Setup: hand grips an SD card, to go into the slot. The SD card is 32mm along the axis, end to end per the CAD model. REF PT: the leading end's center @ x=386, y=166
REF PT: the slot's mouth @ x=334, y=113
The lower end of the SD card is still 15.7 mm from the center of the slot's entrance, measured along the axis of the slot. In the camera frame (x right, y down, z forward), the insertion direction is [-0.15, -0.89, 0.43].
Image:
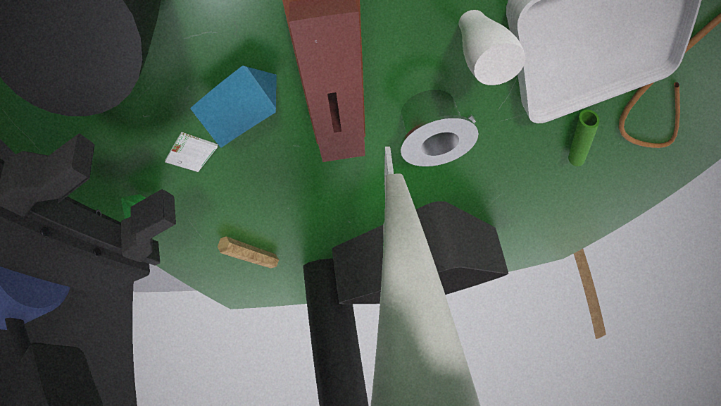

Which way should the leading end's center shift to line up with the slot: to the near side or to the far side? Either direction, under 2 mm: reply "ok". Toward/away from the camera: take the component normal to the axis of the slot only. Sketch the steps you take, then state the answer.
Leading end at x=386, y=166, slot at x=334, y=113
Gap along the axis ≈ 15.7 mm
Pushed straight in, it lands at x=380, y=139
Its miss has a component of 33.2 px to the far side
Scale that way ≈ 1.37 px/mm
Offset = 33.2 / 1.37 = 24.2 mm
So: Near side

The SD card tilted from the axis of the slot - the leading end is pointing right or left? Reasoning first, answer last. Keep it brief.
Leading end at x=386, y=166
10 mm back along its center line: x=388, y=182
If it were straight, that would be at x=391, y=185
The difference has a component of 2.1 px left
At about 2.26 px/mm, that's 2.1 / 2.26 = 0.9 mm
Its rear end leans asin(0.9 / 10) = 5° that way, so its leading end points right
So: Right

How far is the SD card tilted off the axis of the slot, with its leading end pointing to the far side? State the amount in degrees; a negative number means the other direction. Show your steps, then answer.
Leading end at x=386, y=166
10 mm back along its center line: x=388, y=182
If it were straight, that would be at x=391, y=185
The difference has a component of 2.7 px to the near side
At about 1.06 px/mm, that's 2.7 / 1.06 = 2.5 mm
Its rear end leans asin(2.5 / 10) = 14° that way, so its leading end points to the far side
So: 14

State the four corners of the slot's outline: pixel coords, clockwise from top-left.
x=327, y=93, x=336, y=92, x=341, y=131, x=333, y=132

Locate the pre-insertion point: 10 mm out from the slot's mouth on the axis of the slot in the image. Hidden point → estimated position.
x=337, y=132

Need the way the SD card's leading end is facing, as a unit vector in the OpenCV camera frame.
[-0.02, -0.77, 0.64]

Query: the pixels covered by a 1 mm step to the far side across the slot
1.6
